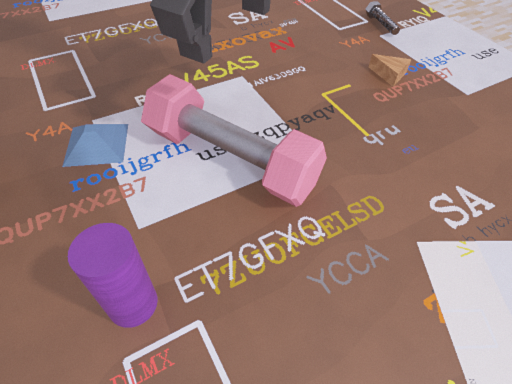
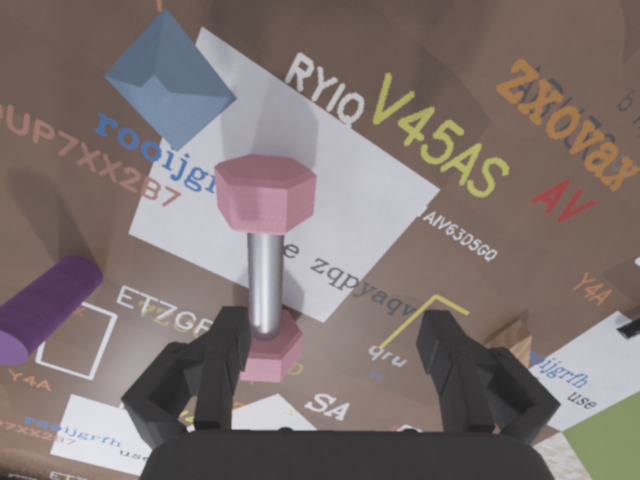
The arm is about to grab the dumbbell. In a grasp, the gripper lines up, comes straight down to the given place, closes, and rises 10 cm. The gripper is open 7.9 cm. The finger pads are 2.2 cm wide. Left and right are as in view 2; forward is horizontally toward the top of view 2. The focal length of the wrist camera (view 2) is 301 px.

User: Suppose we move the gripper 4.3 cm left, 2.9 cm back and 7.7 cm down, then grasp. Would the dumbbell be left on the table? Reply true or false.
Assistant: false

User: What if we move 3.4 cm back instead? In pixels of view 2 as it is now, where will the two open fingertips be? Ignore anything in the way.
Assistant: (257, 370) and (408, 373)
